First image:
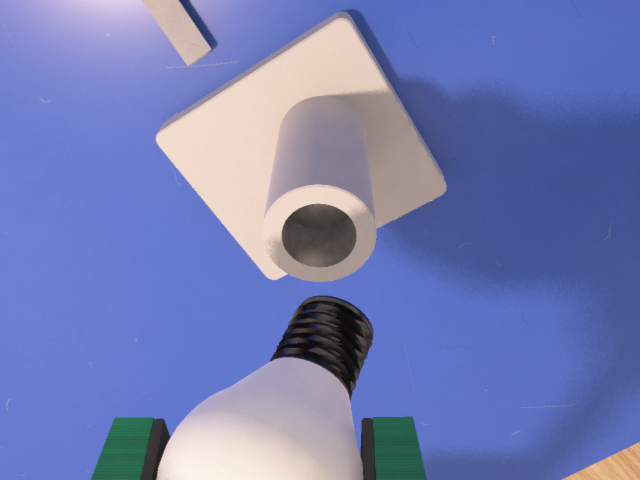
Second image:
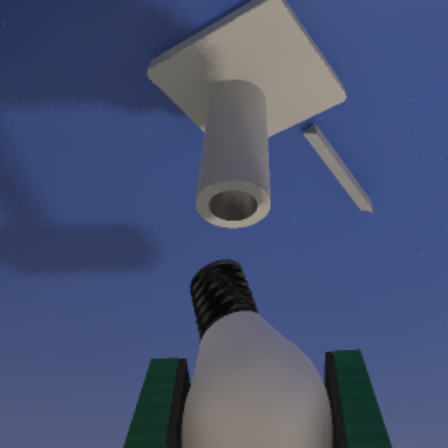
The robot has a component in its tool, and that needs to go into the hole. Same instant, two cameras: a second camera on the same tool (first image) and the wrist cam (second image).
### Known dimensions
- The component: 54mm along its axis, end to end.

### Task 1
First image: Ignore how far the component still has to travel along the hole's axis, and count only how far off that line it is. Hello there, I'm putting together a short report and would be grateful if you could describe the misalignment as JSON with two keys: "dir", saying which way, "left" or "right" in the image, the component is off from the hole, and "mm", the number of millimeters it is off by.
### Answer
{"dir": "right", "mm": 3.8}
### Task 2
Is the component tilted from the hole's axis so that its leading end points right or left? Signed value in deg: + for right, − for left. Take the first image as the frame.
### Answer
19
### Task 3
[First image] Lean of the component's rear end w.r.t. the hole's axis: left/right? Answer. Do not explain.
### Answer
left
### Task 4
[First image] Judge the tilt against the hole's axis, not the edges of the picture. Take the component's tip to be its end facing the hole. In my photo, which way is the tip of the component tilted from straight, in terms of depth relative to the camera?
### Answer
Toward the camera
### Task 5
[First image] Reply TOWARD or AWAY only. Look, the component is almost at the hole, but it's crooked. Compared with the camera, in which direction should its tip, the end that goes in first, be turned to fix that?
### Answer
AWAY
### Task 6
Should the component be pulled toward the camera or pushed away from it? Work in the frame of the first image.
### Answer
pulled
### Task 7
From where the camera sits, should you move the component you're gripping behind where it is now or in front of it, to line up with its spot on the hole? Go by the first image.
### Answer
In front
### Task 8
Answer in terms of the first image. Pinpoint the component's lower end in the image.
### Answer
[335, 323]
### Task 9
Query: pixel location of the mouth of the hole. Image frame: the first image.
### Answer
[319, 236]
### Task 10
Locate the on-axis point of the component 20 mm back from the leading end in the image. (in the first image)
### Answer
[299, 402]
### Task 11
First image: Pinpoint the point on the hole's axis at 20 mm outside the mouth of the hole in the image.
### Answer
[317, 287]
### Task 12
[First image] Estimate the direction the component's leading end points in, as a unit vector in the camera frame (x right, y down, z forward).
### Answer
[0.34, -0.62, 0.71]
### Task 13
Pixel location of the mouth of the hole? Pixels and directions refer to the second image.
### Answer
[233, 206]
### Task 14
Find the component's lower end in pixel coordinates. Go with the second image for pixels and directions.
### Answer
[216, 279]
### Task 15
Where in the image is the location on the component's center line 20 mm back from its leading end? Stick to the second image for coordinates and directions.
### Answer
[235, 345]
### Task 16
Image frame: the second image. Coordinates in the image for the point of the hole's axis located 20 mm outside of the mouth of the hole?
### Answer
[230, 259]
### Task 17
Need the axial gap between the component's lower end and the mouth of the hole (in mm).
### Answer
27.7
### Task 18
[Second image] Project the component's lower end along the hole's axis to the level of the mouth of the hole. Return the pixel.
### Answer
[222, 200]
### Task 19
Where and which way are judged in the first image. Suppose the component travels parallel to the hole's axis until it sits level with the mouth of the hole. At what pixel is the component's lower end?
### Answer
[335, 248]
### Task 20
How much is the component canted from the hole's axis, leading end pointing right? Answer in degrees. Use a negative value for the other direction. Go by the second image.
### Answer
-18
